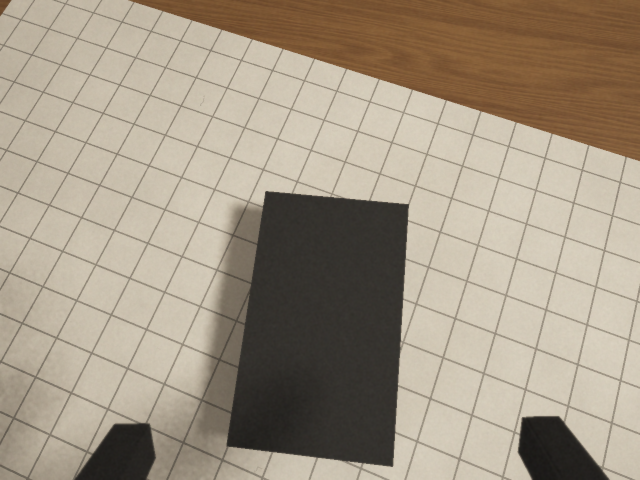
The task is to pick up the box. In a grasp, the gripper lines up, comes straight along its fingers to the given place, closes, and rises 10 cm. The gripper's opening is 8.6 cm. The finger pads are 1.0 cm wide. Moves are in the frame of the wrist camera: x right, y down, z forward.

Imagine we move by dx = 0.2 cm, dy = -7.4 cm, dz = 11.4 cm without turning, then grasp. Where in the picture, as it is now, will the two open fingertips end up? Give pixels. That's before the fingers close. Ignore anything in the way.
[240, 184] and [421, 179]

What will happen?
It slips out as the fingers close.

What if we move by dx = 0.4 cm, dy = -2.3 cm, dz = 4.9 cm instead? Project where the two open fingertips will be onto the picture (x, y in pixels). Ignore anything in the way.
[216, 311] and [471, 305]
